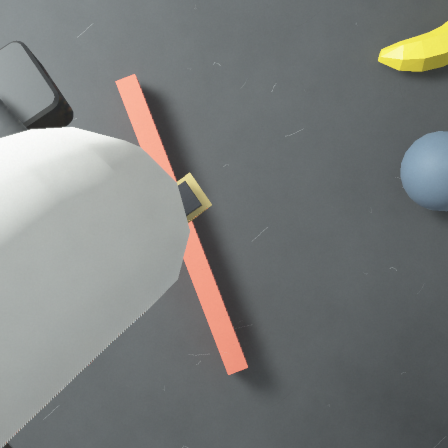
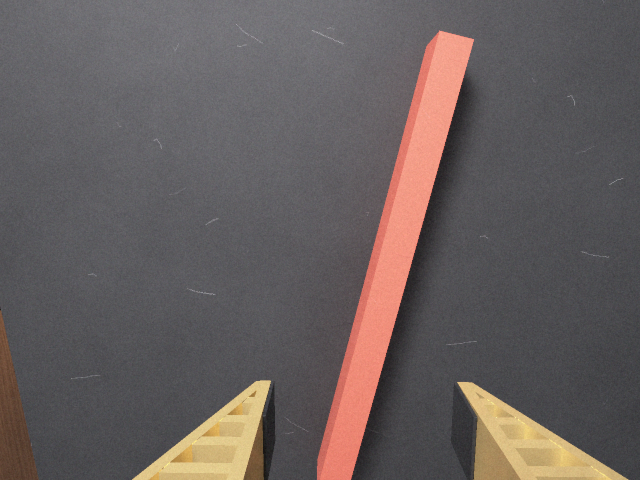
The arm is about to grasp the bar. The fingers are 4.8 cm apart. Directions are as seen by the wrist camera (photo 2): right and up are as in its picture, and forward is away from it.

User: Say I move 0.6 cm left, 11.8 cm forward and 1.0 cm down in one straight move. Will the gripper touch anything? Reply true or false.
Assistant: false

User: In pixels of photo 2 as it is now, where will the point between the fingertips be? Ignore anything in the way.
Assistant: (330, 347)

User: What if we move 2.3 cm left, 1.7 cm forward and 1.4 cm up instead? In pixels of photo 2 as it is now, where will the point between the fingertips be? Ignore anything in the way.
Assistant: (282, 346)

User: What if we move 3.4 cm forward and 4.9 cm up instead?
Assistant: (354, 232)

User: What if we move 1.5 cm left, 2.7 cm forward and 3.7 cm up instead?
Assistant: (309, 267)

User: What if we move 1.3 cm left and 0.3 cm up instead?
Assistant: (316, 401)

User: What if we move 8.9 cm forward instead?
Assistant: (345, 340)

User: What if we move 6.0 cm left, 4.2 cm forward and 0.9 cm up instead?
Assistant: (186, 344)

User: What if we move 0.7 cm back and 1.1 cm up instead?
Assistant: (365, 379)
